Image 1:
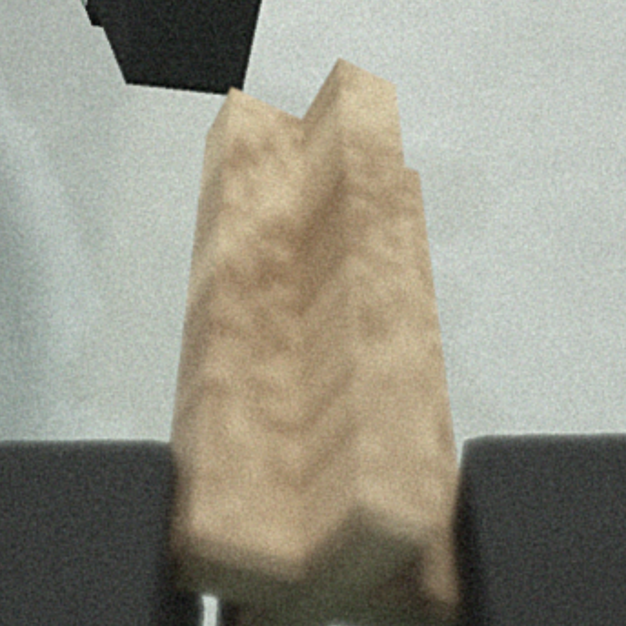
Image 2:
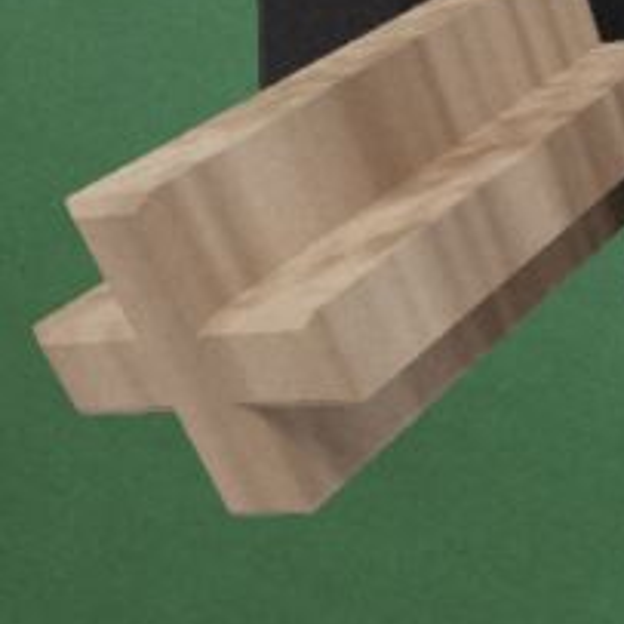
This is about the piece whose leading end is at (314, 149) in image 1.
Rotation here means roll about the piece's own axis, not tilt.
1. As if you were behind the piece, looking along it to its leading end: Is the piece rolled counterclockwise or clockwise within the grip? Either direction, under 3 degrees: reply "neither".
clockwise
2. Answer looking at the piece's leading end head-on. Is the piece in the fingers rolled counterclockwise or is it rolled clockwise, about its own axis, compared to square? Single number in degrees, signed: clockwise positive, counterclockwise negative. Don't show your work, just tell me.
-29
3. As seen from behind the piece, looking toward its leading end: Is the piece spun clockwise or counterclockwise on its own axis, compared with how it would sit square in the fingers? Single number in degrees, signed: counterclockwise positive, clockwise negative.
-29
